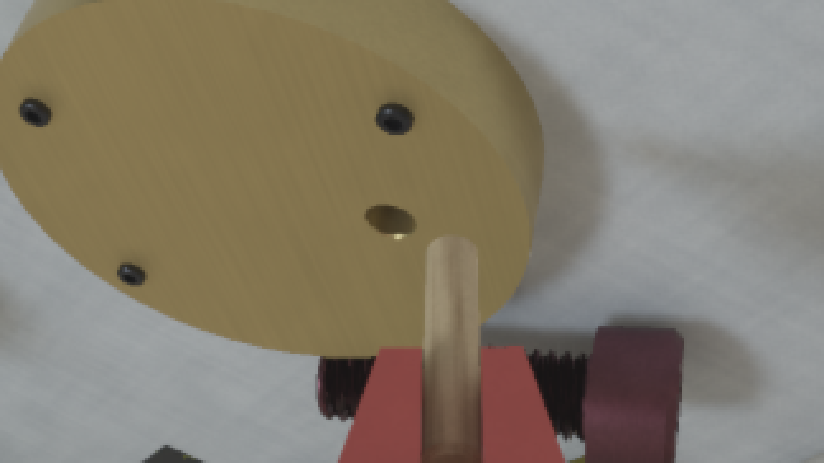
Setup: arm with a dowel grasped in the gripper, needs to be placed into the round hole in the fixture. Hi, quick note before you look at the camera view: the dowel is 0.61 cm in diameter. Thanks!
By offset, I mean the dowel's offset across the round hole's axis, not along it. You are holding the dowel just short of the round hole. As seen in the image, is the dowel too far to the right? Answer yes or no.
Yes
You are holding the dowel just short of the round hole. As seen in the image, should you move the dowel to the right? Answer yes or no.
No
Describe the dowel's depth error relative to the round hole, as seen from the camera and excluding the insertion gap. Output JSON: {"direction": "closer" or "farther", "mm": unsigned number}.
{"direction": "closer", "mm": 20.0}
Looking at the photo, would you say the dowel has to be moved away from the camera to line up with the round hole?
Yes
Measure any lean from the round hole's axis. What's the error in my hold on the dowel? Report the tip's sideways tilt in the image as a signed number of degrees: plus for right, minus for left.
-7.6°
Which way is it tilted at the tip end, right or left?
left
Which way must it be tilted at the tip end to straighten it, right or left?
right
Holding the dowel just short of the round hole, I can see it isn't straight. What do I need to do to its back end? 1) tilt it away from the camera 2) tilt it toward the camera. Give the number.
1
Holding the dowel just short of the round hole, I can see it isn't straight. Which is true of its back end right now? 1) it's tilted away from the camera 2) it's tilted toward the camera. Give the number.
2
